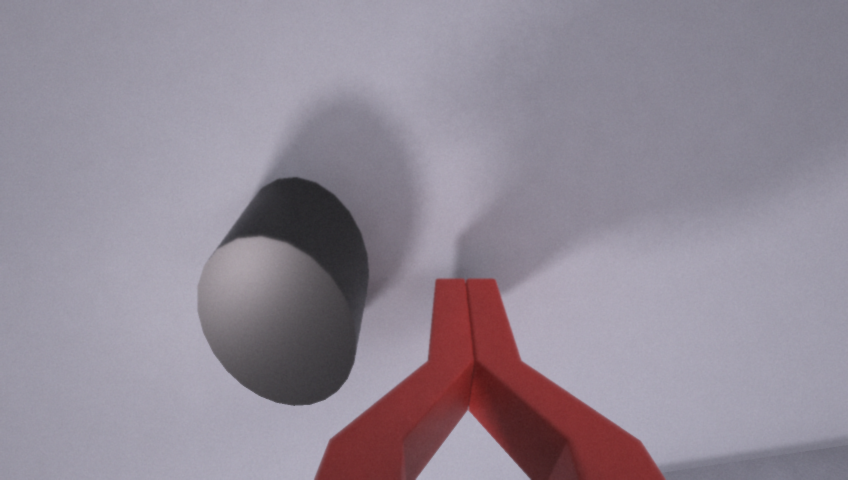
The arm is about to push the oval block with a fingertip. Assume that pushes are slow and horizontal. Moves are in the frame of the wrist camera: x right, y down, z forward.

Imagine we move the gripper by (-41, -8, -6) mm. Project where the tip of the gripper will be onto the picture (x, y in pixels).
(306, 278)

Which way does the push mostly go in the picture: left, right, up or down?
left

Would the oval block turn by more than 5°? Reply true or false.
true

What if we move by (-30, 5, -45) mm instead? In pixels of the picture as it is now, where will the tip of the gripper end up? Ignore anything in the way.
(298, 392)
